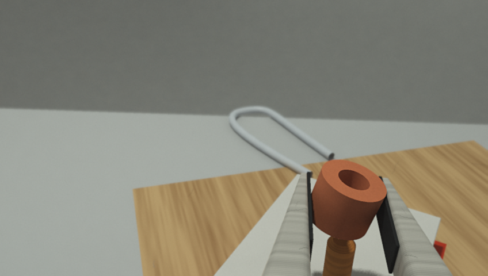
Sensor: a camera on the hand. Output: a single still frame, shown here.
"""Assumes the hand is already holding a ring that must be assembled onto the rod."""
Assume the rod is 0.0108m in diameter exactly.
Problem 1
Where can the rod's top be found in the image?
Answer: (342, 239)

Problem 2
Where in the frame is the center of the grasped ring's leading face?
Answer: (336, 217)

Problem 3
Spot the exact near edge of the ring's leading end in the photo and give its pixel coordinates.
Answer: (333, 237)

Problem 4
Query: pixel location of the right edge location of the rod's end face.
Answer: (351, 241)

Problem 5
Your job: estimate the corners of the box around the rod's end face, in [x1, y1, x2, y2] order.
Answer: [332, 233, 351, 246]

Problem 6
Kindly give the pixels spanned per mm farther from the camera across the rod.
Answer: 1.8

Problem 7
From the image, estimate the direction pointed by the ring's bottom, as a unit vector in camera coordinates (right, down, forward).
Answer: [-0.25, 0.83, 0.50]

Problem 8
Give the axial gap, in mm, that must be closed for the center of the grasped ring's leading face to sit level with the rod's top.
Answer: 11.2 mm

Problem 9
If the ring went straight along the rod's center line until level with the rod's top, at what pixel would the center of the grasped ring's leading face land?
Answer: (332, 241)

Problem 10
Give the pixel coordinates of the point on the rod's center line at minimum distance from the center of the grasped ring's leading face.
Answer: (345, 216)

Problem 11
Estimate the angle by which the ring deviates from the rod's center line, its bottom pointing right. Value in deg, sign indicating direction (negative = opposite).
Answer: -13

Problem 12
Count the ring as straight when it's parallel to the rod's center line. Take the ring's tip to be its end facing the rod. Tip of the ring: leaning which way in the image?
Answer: Left

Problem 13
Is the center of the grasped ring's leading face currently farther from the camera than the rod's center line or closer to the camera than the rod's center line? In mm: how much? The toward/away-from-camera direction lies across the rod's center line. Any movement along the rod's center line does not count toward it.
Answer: Closer, 1.7 mm

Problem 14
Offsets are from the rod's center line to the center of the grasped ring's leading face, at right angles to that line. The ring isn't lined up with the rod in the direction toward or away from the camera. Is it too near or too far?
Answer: Too near

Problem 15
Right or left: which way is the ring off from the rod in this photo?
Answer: It's off to the left.

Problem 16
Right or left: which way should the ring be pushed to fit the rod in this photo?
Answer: It should be pushed to the right.
